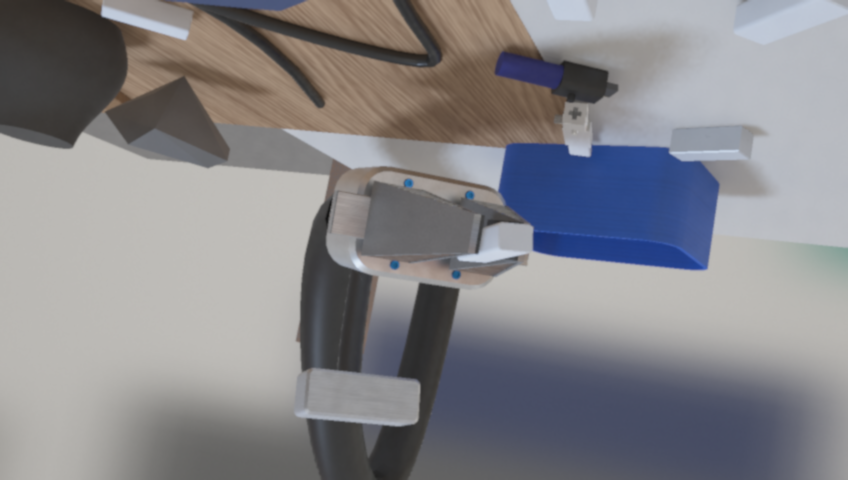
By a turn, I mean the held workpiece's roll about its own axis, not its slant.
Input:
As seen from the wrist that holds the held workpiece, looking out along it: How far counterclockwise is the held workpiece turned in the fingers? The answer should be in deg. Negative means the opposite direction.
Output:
-5
